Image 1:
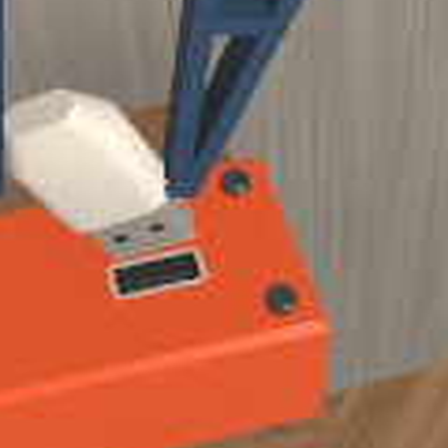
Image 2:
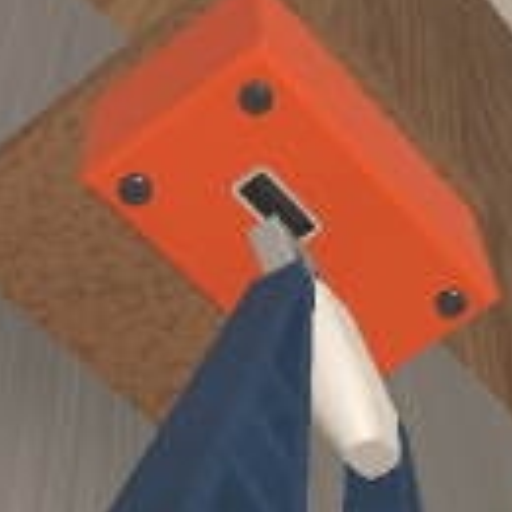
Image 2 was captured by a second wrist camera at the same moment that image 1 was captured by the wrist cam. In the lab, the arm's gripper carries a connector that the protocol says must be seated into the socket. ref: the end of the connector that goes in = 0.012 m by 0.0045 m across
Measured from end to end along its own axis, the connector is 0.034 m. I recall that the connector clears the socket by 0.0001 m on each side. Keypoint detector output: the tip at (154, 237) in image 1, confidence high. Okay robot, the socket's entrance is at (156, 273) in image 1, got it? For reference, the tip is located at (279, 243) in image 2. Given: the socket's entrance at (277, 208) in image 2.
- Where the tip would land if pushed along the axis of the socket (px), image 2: (277, 208)
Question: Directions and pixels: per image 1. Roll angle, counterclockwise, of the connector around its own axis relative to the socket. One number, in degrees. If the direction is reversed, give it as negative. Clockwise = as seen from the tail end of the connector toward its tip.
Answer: -10
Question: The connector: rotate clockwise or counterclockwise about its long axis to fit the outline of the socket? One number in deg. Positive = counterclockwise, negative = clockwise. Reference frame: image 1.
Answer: 10
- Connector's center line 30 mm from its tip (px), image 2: (359, 428)
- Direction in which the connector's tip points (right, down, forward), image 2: [-0.35, -0.65, 0.68]
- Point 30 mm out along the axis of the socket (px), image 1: (147, 138)
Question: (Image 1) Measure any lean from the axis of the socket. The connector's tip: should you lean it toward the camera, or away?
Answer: toward
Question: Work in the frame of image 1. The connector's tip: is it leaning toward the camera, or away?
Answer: away
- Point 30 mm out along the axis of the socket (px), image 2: (286, 340)
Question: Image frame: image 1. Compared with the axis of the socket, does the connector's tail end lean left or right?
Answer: Left
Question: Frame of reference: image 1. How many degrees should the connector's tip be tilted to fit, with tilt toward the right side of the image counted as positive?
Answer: -22°
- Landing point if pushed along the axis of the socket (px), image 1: (157, 273)
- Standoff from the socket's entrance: 9 mm
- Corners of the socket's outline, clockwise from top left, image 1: (111, 269), (193, 251), (202, 277), (119, 296)
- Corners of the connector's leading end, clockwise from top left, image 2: (245, 230), (275, 212), (312, 255), (284, 271)
